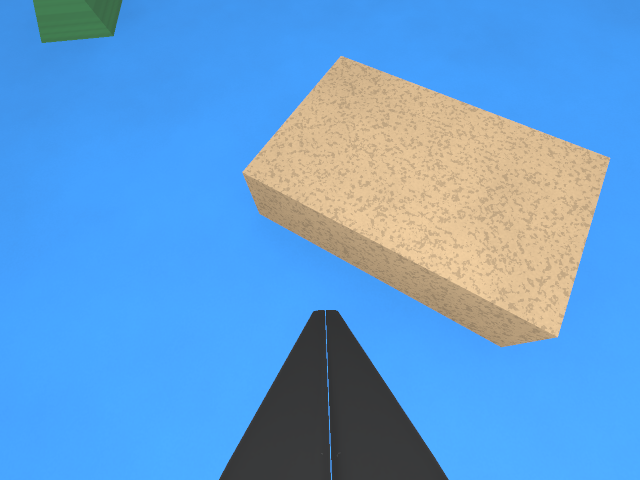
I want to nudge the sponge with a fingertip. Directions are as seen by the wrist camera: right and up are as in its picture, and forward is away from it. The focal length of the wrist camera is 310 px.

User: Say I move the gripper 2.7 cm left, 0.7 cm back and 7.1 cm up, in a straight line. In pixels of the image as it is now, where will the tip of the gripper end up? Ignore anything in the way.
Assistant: [230, 70]

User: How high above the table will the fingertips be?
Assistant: 5.8 cm

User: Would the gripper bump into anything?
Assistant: No

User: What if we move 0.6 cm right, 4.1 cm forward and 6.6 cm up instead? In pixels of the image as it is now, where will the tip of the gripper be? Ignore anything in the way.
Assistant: [336, 142]

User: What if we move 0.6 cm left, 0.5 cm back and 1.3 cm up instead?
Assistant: [305, 275]
